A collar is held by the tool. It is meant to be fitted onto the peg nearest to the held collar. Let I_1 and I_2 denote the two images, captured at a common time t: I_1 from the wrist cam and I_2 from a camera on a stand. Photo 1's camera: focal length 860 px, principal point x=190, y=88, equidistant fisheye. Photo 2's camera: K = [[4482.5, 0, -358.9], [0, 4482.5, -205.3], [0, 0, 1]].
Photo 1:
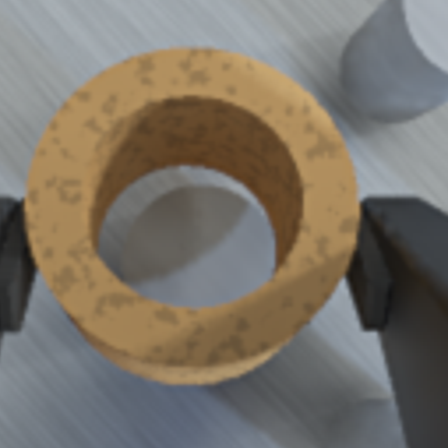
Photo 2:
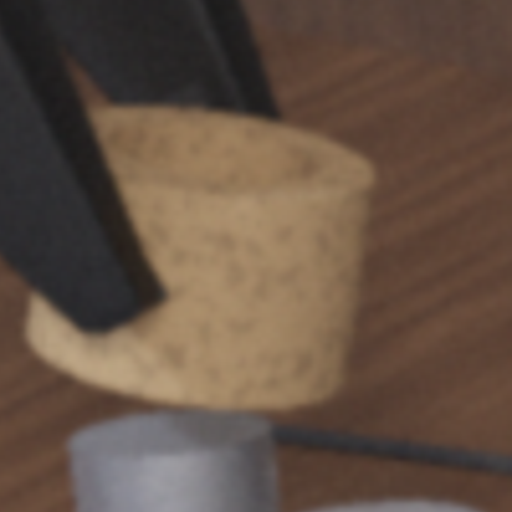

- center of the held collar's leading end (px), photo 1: x=186, y=250
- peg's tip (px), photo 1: x=201, y=263
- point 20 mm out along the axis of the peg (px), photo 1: x=209, y=272
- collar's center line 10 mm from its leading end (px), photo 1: x=190, y=223
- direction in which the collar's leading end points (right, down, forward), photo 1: [-0.03, 0.41, 0.91]
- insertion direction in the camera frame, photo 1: [-0.02, 0.17, 0.99]
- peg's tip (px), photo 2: x=169, y=433
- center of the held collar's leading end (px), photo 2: x=185, y=357
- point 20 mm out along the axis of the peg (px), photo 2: x=144, y=194
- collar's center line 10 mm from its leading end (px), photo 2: x=201, y=241
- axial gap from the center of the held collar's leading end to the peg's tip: 6.0 mm
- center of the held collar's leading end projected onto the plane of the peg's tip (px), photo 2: x=193, y=428
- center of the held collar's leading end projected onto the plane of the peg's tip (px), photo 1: x=186, y=249
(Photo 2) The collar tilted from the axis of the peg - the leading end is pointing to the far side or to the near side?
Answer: far side
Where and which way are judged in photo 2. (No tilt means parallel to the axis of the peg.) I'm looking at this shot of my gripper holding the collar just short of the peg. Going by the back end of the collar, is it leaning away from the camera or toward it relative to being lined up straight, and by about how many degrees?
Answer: Toward the camera, 6°
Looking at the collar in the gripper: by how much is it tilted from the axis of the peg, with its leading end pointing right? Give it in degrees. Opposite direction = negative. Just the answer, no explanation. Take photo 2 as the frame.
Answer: -13
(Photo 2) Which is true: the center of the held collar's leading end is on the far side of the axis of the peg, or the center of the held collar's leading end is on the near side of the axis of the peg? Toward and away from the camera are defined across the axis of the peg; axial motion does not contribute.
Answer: far side
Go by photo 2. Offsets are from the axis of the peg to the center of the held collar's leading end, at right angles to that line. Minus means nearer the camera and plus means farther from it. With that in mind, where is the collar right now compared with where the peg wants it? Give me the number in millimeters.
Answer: +0.9 mm
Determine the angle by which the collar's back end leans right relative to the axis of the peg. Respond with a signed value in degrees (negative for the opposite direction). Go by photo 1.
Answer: 1
